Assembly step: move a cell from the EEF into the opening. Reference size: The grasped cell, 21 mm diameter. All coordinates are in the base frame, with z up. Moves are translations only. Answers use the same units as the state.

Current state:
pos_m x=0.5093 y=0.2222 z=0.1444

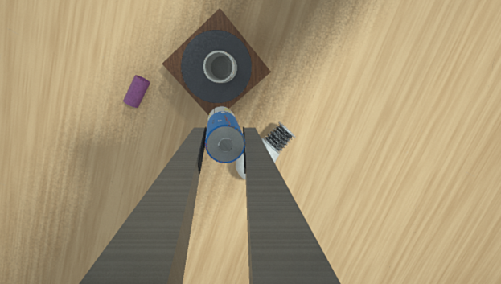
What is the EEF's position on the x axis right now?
0.5093
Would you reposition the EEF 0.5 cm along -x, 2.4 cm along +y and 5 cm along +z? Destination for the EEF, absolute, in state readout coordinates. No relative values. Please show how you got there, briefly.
Now at x=0.5093 y=0.2222 z=0.1444
Move by x=-0.0050 y=0.0240 z=0.0500
x: 0.5093 - 0.0050 = 0.5043
y: 0.2222 + 0.0240 = 0.2462
z: 0.1444 + 0.0500 = 0.1944
Final answer: x=0.5043 y=0.2462 z=0.1944
